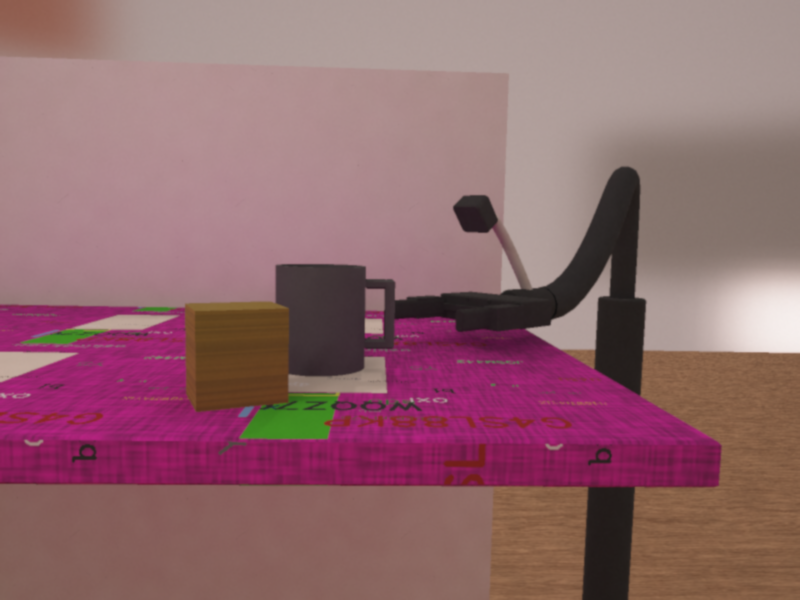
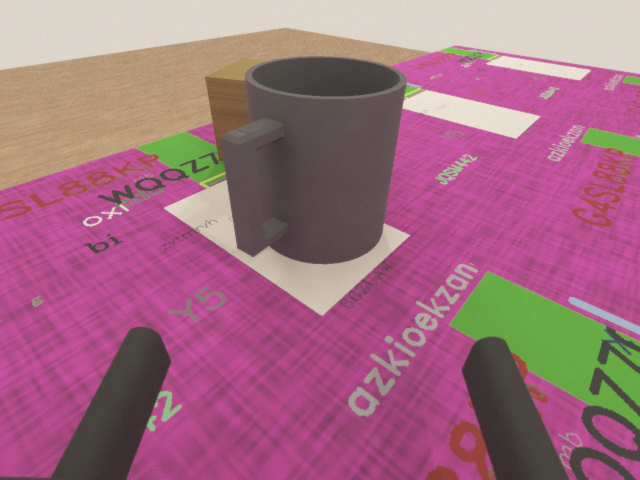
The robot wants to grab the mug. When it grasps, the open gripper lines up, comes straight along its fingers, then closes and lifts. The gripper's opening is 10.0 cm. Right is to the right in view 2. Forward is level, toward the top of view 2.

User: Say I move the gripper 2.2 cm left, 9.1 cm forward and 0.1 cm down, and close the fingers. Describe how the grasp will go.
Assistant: It's held firmly, and lifts cleanly.

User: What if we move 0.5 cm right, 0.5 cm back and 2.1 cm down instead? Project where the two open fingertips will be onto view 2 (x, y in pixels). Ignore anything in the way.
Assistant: (189, 395) and (468, 403)

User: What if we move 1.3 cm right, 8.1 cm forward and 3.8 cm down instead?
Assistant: (252, 267) and (425, 272)
